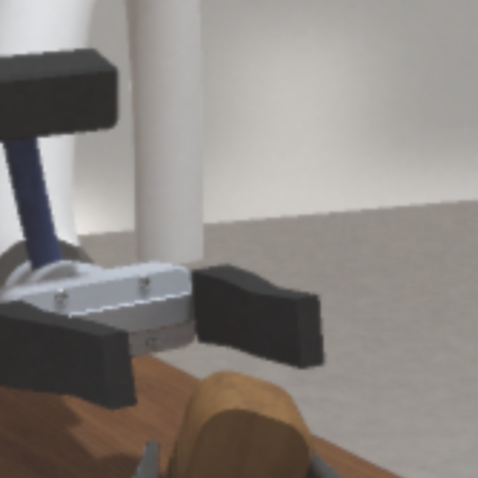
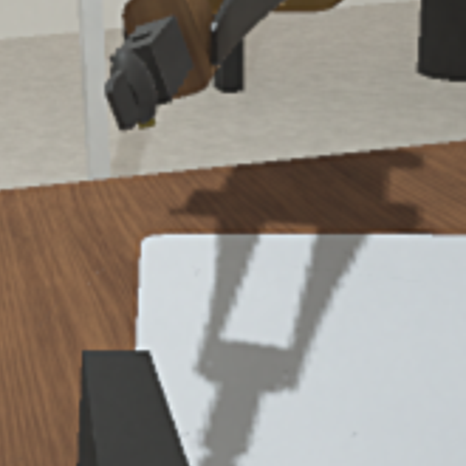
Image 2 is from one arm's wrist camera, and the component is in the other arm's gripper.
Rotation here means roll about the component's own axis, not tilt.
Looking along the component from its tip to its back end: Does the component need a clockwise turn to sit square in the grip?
Yes
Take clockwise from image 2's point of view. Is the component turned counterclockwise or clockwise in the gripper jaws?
Counterclockwise
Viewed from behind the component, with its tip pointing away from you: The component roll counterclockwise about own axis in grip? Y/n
No
